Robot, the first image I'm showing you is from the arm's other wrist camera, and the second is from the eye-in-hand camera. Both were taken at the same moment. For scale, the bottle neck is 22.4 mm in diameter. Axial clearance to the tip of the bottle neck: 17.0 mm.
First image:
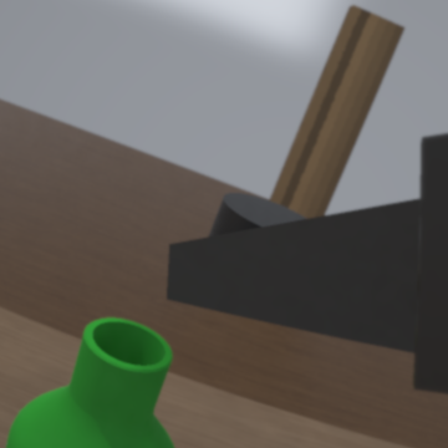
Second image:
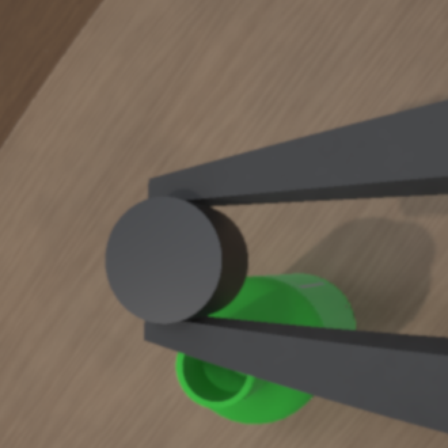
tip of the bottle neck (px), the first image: (129,342)
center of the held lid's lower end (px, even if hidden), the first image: (244,287)
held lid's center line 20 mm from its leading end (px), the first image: (273,217)
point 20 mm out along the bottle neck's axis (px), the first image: (153,270)
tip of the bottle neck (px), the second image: (214,368)
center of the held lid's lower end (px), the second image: (195,261)
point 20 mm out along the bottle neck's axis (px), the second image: (187,380)
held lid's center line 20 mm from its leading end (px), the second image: (162,260)
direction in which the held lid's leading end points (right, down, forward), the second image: [0.30, 0.07, 0.95]
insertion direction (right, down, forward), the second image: [0.30, 0.07, 0.95]
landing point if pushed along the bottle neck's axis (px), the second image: (217,261)
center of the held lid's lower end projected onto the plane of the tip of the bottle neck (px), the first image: (222,341)
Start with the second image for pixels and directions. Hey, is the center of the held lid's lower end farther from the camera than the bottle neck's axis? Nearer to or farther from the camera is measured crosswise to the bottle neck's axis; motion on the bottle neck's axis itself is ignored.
no
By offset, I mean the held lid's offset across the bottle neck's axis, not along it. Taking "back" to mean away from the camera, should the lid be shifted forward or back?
back
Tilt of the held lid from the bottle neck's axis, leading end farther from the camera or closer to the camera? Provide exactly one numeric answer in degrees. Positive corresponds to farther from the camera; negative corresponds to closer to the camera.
0
